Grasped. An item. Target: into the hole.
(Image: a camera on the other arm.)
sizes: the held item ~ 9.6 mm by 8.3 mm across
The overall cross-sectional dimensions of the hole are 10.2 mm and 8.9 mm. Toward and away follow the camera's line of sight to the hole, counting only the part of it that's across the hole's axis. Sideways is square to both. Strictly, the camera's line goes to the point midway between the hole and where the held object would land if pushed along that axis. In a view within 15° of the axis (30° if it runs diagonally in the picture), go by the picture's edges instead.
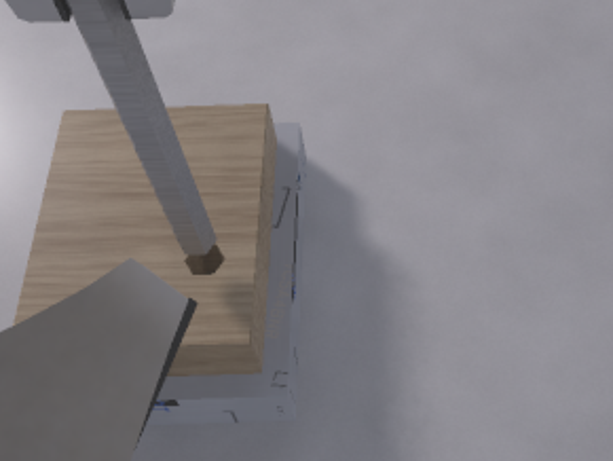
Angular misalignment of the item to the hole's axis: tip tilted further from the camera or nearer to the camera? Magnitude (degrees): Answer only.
0°

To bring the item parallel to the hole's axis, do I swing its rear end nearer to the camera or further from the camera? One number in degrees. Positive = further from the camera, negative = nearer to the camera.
0
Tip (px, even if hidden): (197, 241)
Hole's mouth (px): (204, 259)
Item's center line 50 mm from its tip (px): (130, 83)
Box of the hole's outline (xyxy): [185, 244, 224, 274]
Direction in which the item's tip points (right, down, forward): [0.03, 0.46, 0.89]
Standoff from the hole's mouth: 7.3 mm
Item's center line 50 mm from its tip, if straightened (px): (131, 82)
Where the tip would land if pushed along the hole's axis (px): (205, 259)
